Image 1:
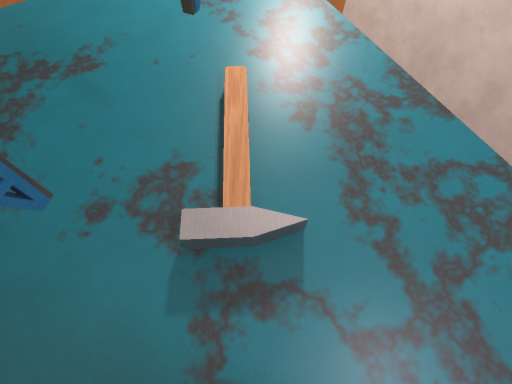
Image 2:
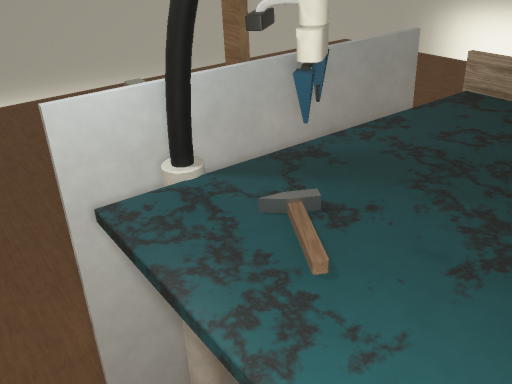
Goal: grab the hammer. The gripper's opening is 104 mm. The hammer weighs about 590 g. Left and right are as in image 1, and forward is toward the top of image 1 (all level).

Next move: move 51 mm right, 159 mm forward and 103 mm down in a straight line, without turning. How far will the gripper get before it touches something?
All the way
